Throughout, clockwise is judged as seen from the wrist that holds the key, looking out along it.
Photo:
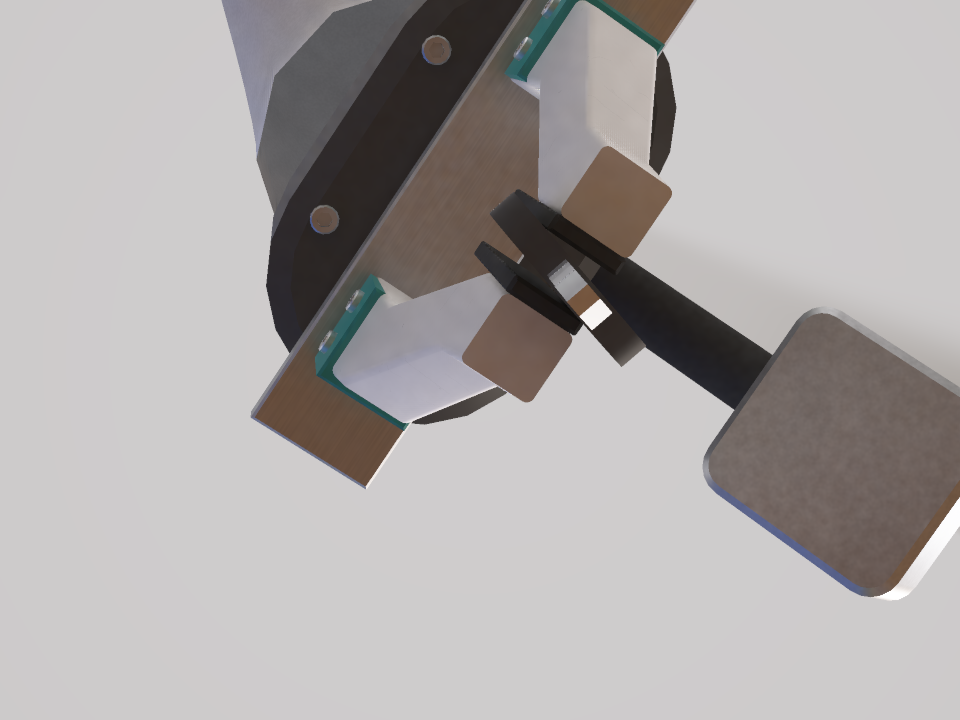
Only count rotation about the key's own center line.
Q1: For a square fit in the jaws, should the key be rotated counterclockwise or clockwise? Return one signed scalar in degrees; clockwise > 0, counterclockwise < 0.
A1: +15
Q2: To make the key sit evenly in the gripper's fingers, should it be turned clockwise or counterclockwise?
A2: Clockwise
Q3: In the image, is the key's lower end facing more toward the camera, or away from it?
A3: Toward
